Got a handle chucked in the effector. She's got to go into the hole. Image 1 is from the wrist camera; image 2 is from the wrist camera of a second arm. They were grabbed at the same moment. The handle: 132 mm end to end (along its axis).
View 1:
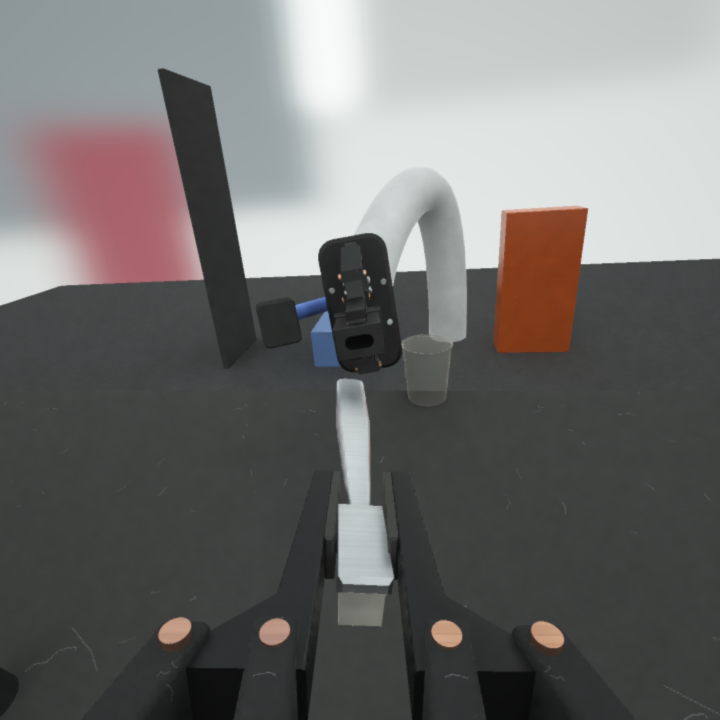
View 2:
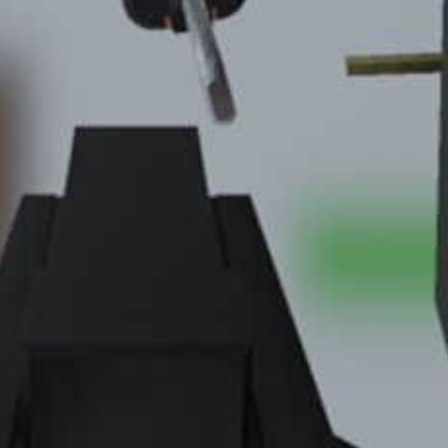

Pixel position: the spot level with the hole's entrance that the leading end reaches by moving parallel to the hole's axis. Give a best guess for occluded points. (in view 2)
(233,160)

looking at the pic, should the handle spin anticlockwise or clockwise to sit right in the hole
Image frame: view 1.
anticlockwise

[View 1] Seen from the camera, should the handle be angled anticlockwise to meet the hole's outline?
Yes

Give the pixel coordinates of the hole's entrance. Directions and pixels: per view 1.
(359,342)

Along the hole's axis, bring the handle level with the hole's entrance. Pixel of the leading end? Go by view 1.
(350,369)

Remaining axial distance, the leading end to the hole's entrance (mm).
21 mm

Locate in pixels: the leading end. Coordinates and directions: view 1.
(349,381)

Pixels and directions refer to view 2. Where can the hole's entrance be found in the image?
(136,204)

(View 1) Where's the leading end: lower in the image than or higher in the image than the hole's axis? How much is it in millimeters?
15 mm lower

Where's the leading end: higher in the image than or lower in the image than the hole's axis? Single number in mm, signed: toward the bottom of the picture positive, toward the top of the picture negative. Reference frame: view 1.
15

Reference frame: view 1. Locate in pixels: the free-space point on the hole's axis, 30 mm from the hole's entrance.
(358,356)

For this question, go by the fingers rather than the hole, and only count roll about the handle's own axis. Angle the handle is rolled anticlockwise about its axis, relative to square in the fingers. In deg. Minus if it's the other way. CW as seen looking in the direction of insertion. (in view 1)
-5.1

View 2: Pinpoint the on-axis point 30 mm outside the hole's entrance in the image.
(136,118)

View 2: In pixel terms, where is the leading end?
(219,101)

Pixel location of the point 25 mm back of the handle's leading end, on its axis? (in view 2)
(207,56)

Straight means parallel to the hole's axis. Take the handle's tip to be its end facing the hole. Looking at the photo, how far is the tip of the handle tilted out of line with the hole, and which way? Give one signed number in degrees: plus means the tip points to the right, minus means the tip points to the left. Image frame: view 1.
-3.1°

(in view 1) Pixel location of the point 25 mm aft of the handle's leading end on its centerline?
(351,399)
